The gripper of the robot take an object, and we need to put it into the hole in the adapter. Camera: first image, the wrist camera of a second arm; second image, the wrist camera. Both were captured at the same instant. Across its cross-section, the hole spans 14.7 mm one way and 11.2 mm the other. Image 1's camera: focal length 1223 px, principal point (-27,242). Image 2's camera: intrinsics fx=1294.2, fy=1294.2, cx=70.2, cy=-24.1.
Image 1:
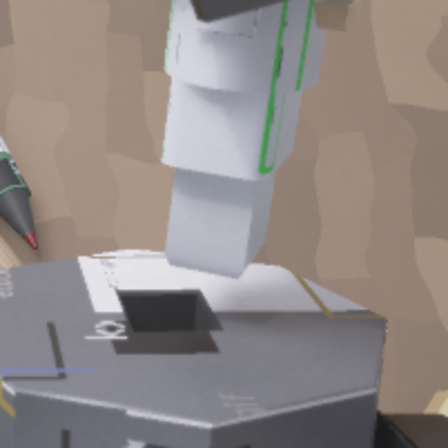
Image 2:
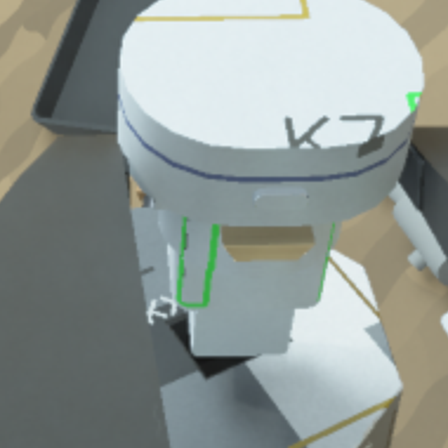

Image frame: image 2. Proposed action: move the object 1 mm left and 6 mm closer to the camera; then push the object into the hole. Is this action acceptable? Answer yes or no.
No. That move goes the wrong way. Tilt the object's back end 4° farther from the camera, pivoting on its tip. Twist it 25° counterclockwise, as seen from its back end. Shift the object 1 mm left and 6 mm farther from the camera. Then slide it straight in.
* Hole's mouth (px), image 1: (167,309)
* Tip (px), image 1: (214,259)
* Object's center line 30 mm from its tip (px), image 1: (246,34)
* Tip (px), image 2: (235,329)
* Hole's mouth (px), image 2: (228,331)
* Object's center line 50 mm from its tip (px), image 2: (266,91)
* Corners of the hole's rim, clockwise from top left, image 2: (169,322), (249,289), (288,339), (206,376)
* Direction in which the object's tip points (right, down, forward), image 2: [0.00, 0.76, 0.65]
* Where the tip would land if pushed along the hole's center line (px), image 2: (232,364)
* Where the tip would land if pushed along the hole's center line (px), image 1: (210,316)
